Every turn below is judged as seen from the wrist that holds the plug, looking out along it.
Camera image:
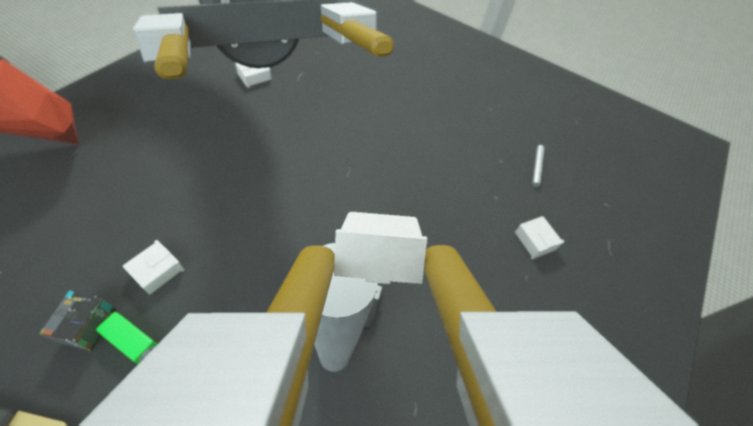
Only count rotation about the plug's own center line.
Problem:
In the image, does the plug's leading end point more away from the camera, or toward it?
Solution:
Away
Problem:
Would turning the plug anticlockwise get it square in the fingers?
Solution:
Yes
